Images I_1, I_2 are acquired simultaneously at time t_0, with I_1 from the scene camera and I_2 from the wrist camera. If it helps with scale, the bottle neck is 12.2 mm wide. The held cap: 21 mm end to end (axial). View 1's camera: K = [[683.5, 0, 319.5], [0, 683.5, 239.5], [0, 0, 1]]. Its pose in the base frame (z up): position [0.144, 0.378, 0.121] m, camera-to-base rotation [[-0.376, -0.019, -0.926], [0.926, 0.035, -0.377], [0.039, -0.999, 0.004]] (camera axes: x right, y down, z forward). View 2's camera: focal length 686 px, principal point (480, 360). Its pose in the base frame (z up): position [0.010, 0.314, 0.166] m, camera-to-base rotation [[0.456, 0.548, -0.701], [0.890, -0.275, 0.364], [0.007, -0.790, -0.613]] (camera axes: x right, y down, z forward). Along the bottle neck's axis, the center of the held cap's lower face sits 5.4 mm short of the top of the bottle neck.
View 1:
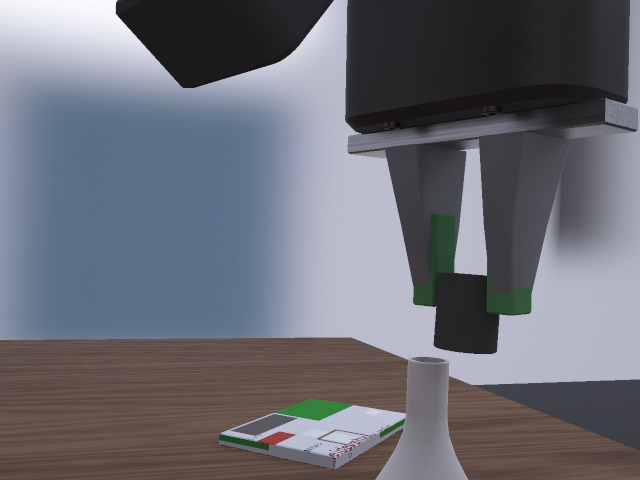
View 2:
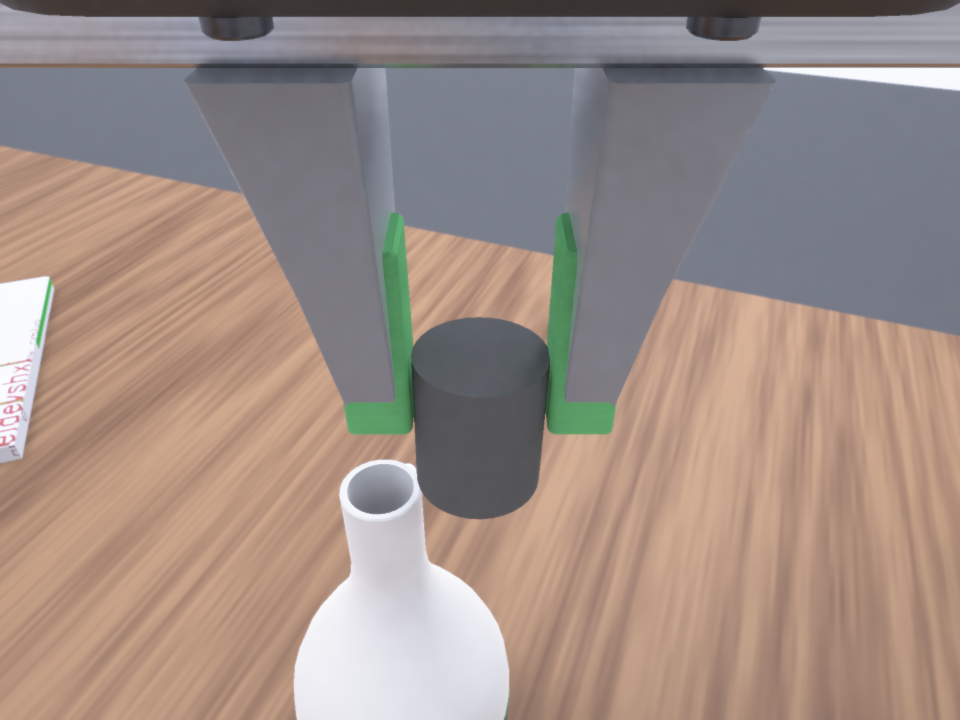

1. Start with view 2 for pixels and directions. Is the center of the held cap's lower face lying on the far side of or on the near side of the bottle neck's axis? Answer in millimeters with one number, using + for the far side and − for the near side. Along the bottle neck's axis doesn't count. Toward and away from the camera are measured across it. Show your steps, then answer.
View 2: lower end at (477, 473), bottle neck at (380, 488)
View 1: lower end at (464, 349), bottle neck at (428, 359)
Let g be the gap along the axis, d the offset away from view 2's camera, and s the offset to the right in view 2
s ≈ 14.3 mm
In view 2 it looks 0.0 mm out along the axis: 0.67 g + 0.74 d - 0.07 s = 0.0
In view 1 it looks 3.6 mm out along the axis: 0.99 g + 0.13 d - 0.09 s = 3.6
Solving: g = 5.4 mm, d = -3.5 mm
Answer: -3.5
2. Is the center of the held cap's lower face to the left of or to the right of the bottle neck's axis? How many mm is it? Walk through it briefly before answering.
Lower end at (477, 473), bottle neck at (380, 488)
Gap along the axis ≈ 5.4 mm
Pushed straight on, it lands at (477, 499)
Its miss has a component of 96.3 px right
Scale that way ≈ 6.73 px/mm
Offset = 96.3 / 6.73 = 14.3 mm
Answer: 14.3 mm right
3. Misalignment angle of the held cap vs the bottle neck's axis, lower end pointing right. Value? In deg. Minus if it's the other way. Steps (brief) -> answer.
Lower end at (477, 473)
20 mm back along its center line: (480, 360)
If it were straight, that would be at (478, 363)
The difference has a component of 2.7 px right
At about 7.93 px/mm, that's 2.7 / 7.93 = 0.3 mm
Its tail end leans asin(0.3 / 20) = 1° that way, so its lower end points left
Answer: -1
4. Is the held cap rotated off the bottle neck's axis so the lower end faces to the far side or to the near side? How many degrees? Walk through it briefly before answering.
If it were straight, the held cap would be seen about 43° from end-on
It's seen about 45° from end-on
Its tail end leans 45 - 43 = 2° to the far side, so its lower end points to the near side
Answer: 2 degrees to the near side
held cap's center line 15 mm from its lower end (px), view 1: (468, 295)
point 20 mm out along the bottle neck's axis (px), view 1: (431, 292)
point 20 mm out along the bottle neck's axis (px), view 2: (368, 386)
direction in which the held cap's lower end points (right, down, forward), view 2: [-0.02, 0.81, 0.58]
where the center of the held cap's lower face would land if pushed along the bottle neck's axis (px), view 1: (464, 368)
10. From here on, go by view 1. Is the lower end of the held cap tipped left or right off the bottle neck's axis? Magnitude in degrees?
2 degrees left
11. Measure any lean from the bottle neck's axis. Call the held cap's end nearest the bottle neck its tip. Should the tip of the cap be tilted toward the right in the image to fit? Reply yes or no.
yes
